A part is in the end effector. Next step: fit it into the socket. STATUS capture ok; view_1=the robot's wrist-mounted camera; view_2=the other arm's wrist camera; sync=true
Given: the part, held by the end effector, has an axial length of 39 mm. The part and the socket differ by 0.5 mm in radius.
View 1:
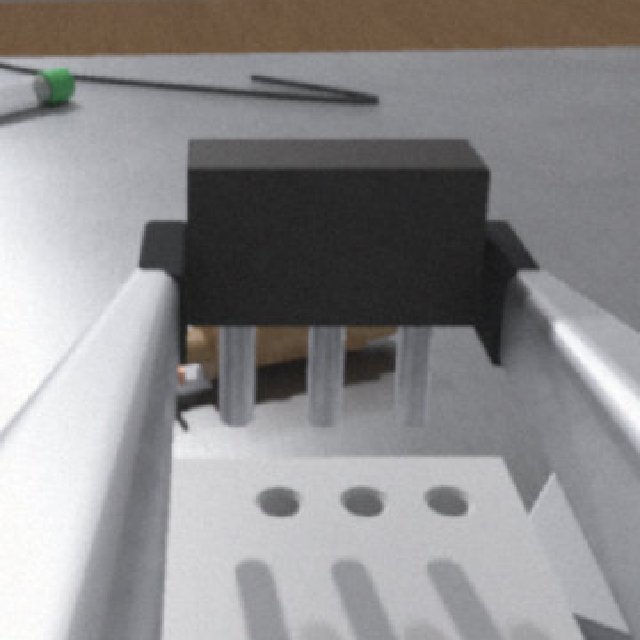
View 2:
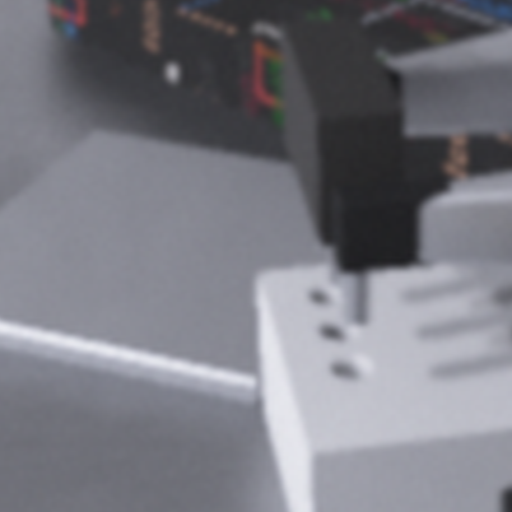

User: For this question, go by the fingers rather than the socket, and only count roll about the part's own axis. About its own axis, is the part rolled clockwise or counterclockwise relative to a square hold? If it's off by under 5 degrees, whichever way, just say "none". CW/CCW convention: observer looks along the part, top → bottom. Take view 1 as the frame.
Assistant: none
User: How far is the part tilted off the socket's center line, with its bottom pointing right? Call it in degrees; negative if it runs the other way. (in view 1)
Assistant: 0
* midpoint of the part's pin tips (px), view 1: [323, 418]
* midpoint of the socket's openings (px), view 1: [364, 501]
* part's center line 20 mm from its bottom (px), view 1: [328, 286]
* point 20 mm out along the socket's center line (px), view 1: [370, 376]
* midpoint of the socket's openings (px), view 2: [338, 329]
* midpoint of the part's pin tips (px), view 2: [343, 281]
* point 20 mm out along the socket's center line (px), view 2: [336, 228]
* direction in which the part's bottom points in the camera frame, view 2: [-0.01, 0.82, 0.57]
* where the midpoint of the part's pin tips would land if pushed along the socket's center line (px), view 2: [344, 349]
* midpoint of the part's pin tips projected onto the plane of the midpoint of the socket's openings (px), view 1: [320, 500]
